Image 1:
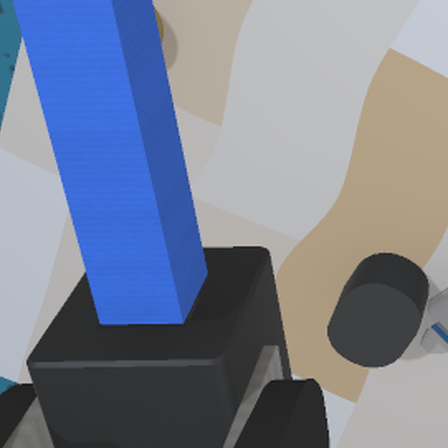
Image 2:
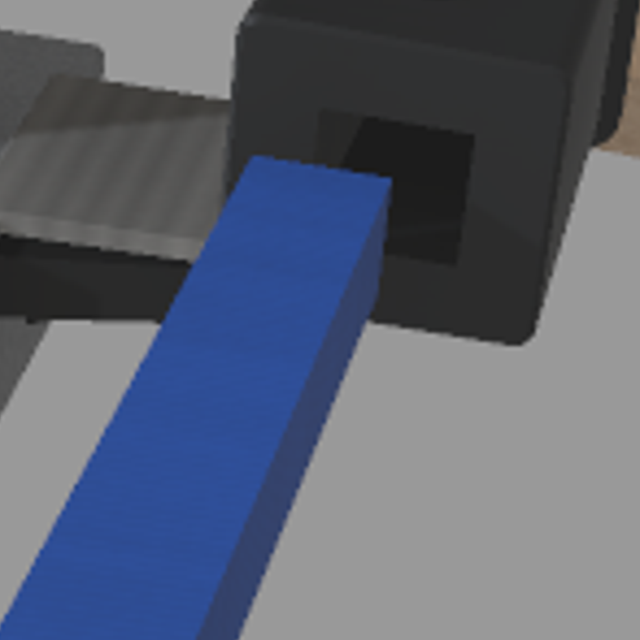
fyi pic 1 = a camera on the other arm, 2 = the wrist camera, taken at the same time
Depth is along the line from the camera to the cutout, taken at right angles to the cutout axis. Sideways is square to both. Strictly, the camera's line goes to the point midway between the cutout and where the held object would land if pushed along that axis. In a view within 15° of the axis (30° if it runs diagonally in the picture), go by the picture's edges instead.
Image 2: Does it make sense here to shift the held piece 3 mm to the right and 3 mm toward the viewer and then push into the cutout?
Yes. It's already straight, so go ahead.
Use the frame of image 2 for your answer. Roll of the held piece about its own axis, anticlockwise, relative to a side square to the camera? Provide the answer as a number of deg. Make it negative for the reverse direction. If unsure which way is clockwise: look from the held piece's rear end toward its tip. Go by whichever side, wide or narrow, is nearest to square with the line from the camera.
15
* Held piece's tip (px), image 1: (156, 300)
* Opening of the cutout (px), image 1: (156, 299)
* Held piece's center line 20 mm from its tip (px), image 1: (114, 121)
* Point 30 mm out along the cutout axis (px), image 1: (89, 31)
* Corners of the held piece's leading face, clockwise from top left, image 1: (130, 276), (208, 275), (183, 325), (100, 326)
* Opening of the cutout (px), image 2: (389, 188)
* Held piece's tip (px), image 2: (316, 223)
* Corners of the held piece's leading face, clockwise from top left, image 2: (253, 153), (392, 176), (378, 292), (241, 270)
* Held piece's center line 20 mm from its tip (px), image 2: (232, 405)
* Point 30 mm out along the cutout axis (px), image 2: (268, 463)
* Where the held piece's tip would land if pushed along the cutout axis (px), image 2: (326, 203)
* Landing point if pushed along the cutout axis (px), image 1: (161, 321)
